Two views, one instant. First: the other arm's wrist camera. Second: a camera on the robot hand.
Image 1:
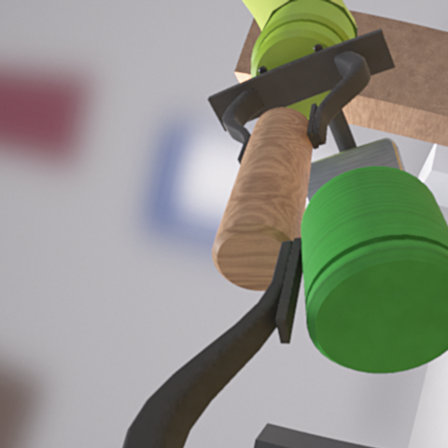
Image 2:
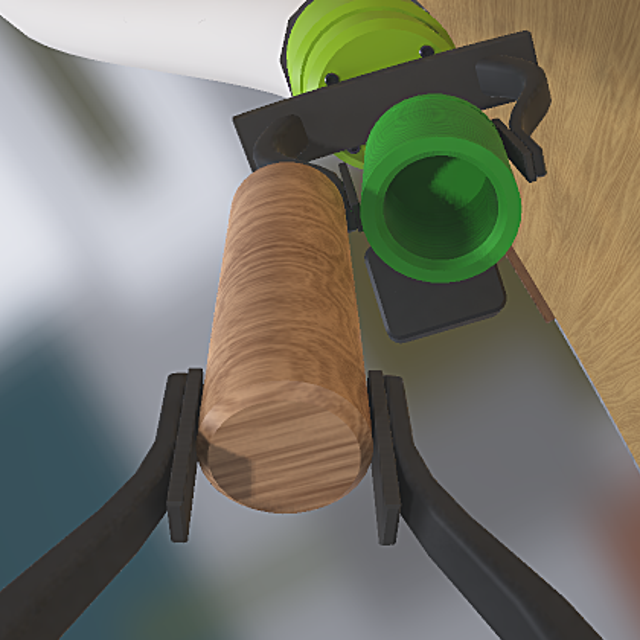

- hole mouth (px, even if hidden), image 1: (371, 228)
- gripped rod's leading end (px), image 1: (254, 263)
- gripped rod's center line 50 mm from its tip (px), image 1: (273, 176)
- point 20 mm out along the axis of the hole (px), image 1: (362, 192)
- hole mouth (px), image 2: (441, 212)
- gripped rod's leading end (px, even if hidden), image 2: (287, 211)
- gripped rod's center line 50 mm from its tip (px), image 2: (286, 325)
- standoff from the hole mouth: 4.7 mm
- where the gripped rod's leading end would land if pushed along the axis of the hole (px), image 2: (289, 203)
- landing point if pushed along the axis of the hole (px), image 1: (253, 273)

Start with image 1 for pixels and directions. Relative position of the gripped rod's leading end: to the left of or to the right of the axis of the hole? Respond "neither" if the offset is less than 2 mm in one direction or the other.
left

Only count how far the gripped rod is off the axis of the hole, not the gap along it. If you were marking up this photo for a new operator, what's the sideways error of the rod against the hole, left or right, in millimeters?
Left, 34.4 mm

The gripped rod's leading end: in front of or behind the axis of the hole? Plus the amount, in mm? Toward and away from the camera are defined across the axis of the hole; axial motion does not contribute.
behind, 12.6 mm

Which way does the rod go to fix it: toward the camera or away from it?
Toward the camera, 12.6 mm.

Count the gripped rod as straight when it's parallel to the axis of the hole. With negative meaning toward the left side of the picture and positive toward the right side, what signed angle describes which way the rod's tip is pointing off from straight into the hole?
-6°

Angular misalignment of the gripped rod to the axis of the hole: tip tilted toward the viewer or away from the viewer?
away

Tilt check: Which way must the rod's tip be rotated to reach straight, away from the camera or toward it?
The tip must be rotated 2° toward the camera.
